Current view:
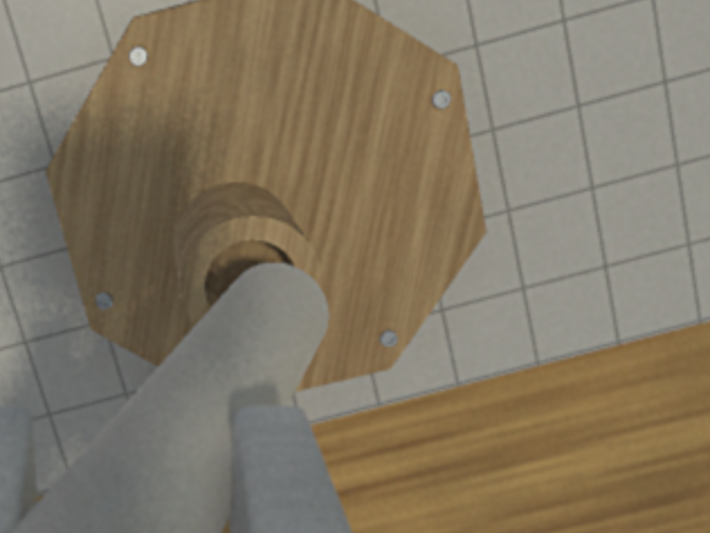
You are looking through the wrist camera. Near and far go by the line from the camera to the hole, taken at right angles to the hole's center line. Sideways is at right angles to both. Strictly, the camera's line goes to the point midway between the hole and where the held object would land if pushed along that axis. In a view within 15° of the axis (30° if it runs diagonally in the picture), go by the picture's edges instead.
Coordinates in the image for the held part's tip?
(276, 312)

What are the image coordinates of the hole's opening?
(251, 285)

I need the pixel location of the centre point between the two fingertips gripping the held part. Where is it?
(133, 471)

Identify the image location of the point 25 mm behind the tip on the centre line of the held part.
(246, 356)

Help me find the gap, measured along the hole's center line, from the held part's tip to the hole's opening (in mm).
26.1

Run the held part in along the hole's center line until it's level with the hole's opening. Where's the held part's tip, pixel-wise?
(260, 274)

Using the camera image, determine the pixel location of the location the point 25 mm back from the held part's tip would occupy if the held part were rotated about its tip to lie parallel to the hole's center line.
(297, 358)

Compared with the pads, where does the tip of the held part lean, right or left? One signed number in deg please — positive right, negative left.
20

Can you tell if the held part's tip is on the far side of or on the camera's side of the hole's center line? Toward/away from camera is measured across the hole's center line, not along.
camera's side

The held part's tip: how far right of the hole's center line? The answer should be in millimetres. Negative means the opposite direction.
2.7

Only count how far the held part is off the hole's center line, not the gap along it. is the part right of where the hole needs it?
yes
